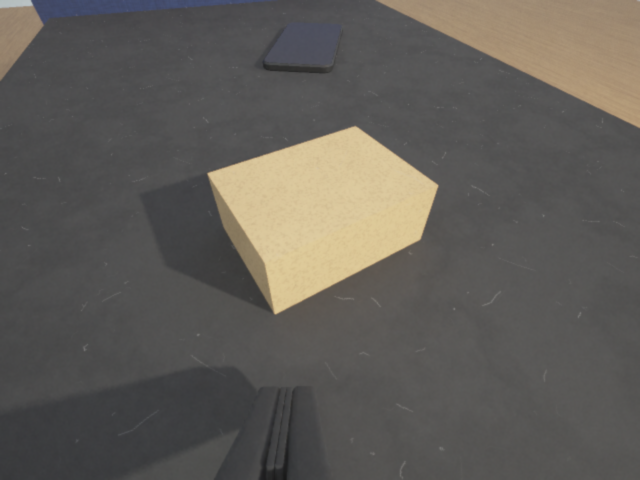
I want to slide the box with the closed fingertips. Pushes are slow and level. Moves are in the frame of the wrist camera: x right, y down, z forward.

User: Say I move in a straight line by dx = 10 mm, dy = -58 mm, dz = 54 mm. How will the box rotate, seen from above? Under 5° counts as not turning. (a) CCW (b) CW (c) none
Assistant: b

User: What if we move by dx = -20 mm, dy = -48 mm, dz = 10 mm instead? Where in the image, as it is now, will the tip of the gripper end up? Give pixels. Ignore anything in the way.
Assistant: (235, 260)

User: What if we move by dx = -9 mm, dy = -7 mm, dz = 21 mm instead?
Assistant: (270, 363)

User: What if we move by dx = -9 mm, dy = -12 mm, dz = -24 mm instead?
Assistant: (244, 410)

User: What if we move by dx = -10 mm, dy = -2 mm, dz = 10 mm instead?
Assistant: (262, 388)
